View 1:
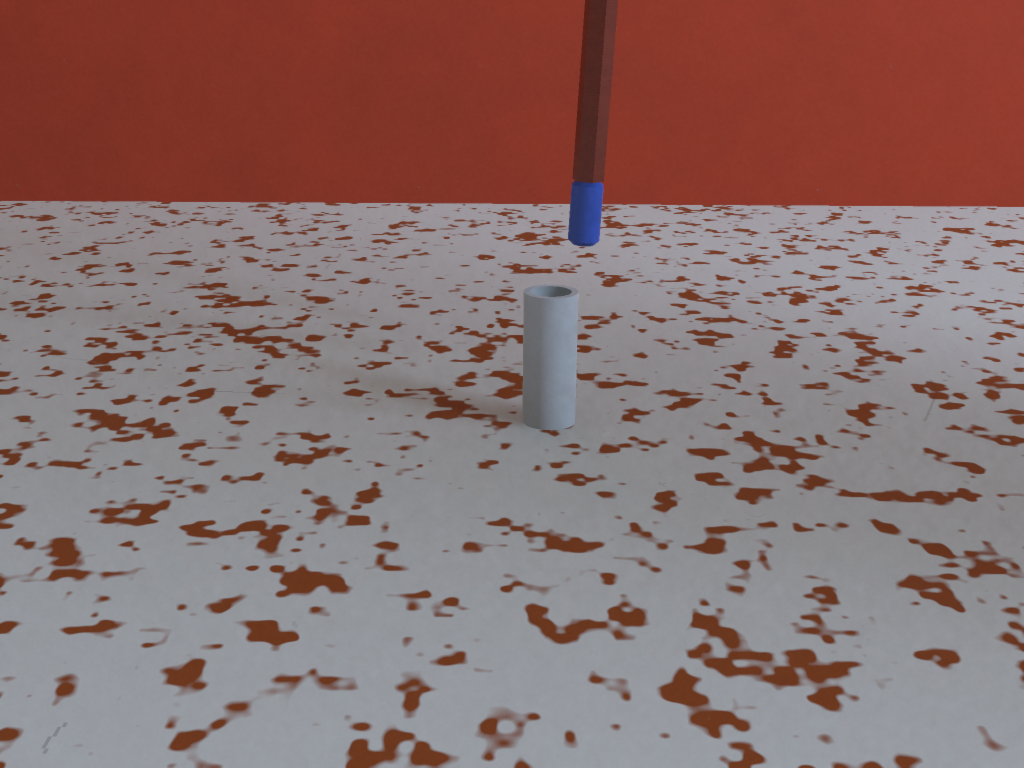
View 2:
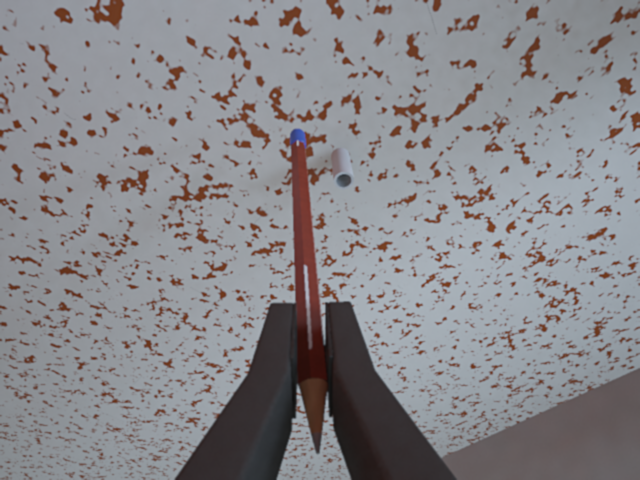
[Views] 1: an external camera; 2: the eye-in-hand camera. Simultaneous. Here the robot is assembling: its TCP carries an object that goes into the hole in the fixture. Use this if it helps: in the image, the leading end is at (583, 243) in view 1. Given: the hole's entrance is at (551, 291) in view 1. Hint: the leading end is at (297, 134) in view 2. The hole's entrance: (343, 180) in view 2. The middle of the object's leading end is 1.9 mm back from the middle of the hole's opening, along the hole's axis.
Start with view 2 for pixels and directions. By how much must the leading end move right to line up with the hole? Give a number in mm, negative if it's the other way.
22

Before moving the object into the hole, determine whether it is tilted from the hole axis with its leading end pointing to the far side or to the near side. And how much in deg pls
far side, 1°

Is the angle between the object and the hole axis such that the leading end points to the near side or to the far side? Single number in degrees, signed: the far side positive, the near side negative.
1

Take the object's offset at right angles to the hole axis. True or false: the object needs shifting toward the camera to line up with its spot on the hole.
False

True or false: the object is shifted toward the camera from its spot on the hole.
True

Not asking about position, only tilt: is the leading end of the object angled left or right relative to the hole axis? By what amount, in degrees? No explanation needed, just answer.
left, 2°

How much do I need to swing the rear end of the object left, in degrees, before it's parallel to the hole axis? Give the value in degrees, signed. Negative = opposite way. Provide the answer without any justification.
2
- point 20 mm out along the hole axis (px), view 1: (552, 191)
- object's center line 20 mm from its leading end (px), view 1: (589, 155)
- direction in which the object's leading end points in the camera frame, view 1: [-0.05, 0.94, 0.34]
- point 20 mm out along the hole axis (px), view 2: (347, 201)
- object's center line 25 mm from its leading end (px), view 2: (298, 157)
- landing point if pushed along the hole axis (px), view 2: (297, 132)
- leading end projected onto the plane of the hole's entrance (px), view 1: (583, 251)
